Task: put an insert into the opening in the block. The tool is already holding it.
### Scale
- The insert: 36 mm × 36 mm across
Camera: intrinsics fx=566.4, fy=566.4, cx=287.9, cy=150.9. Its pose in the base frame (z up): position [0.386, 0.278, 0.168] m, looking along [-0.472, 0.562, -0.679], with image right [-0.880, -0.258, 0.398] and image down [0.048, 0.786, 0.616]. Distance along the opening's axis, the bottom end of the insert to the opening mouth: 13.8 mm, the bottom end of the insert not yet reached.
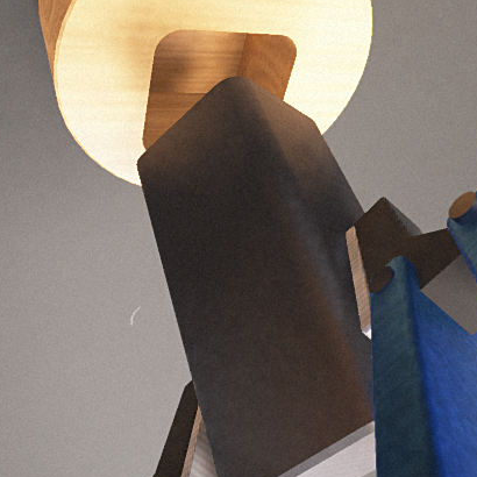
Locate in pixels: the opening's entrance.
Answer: [220, 97]
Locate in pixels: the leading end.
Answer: [229, 143]
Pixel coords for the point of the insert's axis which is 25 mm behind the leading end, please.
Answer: [262, 224]
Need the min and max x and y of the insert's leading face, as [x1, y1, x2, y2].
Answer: [132, 70, 317, 200]
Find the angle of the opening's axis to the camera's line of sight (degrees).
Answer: 39
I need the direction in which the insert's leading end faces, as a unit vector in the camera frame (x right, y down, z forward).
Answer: [-0.35, -0.73, 0.59]
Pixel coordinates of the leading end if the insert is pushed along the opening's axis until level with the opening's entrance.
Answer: [212, 111]
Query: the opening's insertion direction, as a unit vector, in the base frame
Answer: [0.00, 0.00, -1.00]
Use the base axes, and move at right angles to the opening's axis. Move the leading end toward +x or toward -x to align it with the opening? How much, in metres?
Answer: 0.0013 m -x
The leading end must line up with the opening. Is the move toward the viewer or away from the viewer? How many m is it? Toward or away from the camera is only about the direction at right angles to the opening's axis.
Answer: 0.0030 m toward
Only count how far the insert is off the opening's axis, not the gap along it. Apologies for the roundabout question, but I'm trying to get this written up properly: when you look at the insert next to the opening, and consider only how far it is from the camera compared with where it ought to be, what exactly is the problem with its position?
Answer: It's too far from the camera
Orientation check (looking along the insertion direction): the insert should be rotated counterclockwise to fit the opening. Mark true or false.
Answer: True
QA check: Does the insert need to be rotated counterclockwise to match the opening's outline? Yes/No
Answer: Yes
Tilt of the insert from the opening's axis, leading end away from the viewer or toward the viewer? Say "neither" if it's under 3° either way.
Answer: Toward
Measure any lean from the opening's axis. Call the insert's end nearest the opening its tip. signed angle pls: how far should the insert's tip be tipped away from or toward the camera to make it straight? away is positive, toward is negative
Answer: +7°
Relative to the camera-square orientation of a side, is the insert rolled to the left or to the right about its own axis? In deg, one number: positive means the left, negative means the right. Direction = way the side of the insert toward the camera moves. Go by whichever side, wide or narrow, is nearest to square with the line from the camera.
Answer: 30
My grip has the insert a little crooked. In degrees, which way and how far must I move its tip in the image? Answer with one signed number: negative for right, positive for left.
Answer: 5°
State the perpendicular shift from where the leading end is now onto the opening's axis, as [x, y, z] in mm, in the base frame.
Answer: [-1.3, -4.5, 0.0]
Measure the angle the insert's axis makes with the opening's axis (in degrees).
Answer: 9
